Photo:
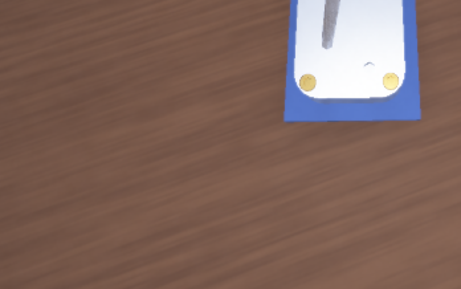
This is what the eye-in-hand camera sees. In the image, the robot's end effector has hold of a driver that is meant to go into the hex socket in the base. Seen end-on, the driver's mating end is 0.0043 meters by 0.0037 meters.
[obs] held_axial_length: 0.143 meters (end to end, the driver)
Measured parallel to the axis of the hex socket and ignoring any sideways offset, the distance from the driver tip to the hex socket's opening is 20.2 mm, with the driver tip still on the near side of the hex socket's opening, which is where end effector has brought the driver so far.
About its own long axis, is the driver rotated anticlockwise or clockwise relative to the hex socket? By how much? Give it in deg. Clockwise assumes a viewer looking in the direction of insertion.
Unclear from this view: probably between 20° clockwise and 8° anticlockwise. A closer look or another angle would help.
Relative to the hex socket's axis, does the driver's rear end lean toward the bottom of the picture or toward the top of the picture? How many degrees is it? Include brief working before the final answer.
Tip at x=327, y=44
30 mm back along its center line: x=330, y=15
If it were straight, that would be at x=317, y=23
The difference has a component of 8.4 px toward the top of the picture
At about 3.23 px/mm, that's 8.4 / 3.23 = 2.6 mm
Its rear end leans asin(2.6 / 30) = 5° that way, so its tip points toward the bottom of the picture
=> 5° up
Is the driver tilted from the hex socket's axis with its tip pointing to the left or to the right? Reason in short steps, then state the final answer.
Tip at x=327, y=44
30 mm back along its center line: x=330, y=15
If it were straight, that would be at x=317, y=23
The difference has a component of 13.0 px to the right
At about 3.27 px/mm, that's 13.0 / 3.27 = 4.0 mm
Its rear end leans asin(4.0 / 30) = 8° that way, so its tip points to the left
=> Left
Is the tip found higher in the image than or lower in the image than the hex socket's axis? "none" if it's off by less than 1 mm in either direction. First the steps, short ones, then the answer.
Tip at x=327, y=44, hex socket at x=369, y=67
Gap along the axis ≈ 20.2 mm
Pushed straight in, it lands at x=332, y=55
Its miss has a component of 12.8 px toward the top of the picture
Scale that way ≈ 2.63 px/mm
Offset = 12.8 / 2.63 = 4.9 mm
=> Higher
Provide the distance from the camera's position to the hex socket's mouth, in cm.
21.2 cm
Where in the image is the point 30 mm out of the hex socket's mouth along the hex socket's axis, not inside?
x=367, y=52
